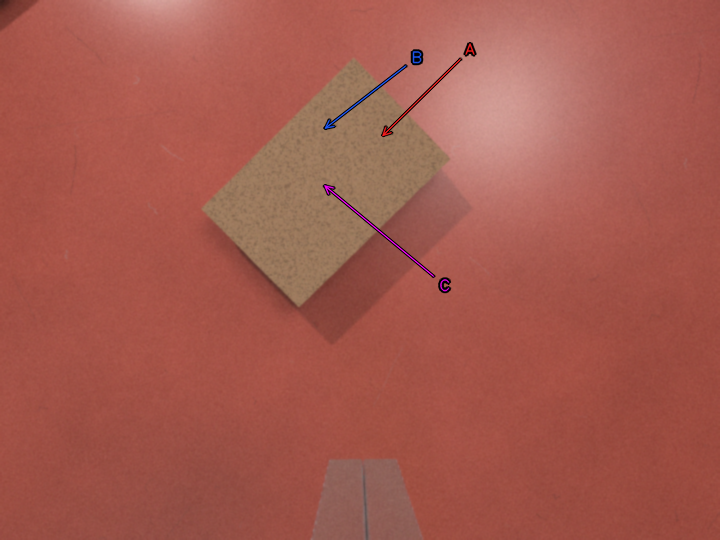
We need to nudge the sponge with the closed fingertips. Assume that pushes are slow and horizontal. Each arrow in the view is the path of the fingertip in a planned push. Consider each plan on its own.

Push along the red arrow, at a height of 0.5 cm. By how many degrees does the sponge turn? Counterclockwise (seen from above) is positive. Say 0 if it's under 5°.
0

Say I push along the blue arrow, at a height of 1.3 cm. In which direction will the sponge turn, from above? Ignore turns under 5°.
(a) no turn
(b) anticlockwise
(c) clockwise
b
